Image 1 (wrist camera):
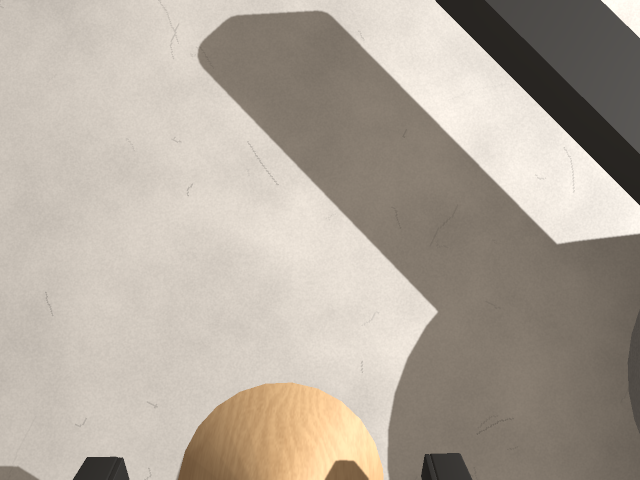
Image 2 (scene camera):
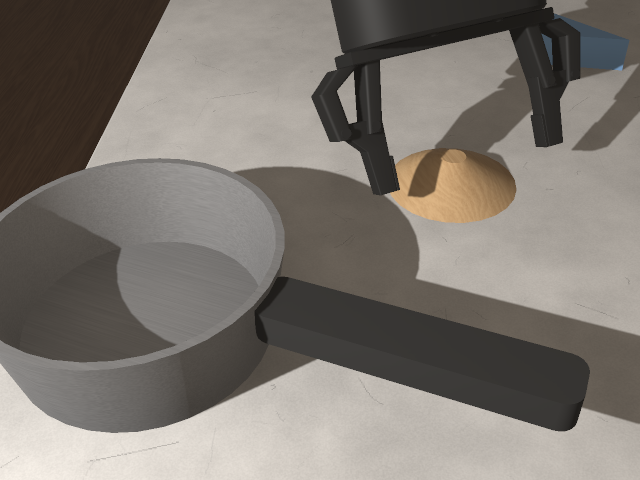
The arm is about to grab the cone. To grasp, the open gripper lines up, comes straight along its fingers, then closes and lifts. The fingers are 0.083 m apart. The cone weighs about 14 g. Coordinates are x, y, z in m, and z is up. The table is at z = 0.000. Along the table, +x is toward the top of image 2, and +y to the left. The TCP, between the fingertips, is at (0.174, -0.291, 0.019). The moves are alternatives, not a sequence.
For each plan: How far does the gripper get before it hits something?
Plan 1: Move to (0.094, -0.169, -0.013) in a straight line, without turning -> About 0.036 m
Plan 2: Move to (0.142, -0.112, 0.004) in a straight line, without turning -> About 0.034 m
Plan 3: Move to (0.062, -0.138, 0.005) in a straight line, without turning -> About 0.046 m
